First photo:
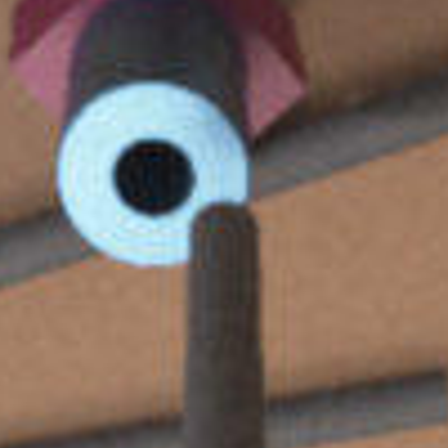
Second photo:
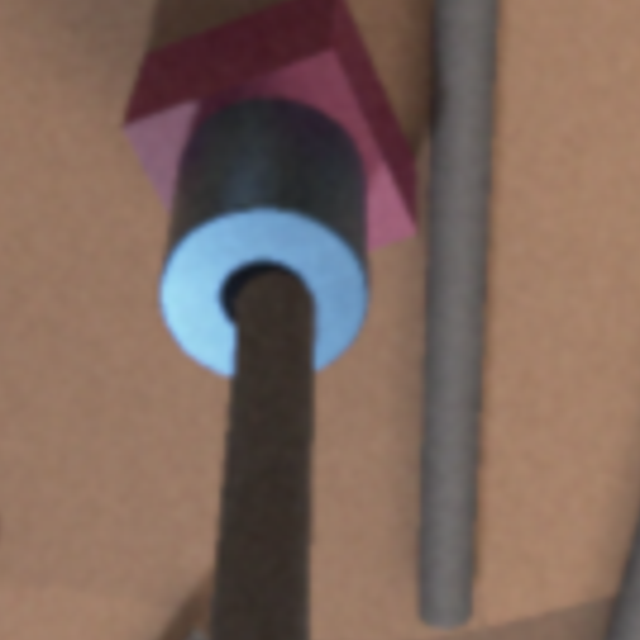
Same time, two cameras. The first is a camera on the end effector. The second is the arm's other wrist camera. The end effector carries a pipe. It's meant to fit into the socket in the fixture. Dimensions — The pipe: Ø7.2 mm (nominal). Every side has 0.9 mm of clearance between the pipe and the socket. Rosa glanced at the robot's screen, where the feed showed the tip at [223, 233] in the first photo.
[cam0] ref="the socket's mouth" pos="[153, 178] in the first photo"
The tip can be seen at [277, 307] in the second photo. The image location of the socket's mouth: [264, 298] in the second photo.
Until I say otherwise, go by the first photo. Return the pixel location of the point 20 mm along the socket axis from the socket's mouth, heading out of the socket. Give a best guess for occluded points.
[148, 275]
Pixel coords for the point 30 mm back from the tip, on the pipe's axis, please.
[223, 399]
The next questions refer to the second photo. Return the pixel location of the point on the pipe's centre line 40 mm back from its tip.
[260, 600]
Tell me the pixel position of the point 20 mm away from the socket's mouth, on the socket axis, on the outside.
[256, 418]
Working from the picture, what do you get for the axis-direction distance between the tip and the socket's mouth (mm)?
13 mm
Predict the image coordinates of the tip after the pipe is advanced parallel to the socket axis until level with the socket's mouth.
[281, 234]
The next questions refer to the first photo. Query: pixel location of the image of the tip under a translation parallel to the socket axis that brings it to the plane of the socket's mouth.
[223, 172]
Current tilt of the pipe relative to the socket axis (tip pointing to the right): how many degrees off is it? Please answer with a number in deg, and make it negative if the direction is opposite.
0
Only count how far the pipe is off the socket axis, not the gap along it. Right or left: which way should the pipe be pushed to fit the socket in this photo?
It should be pushed to the left.
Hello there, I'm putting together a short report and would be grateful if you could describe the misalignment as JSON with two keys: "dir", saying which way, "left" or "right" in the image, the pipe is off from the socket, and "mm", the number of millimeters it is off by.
{"dir": "right", "mm": 7}
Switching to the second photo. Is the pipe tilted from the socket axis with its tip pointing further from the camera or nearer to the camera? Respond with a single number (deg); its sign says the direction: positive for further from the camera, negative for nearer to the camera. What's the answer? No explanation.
0
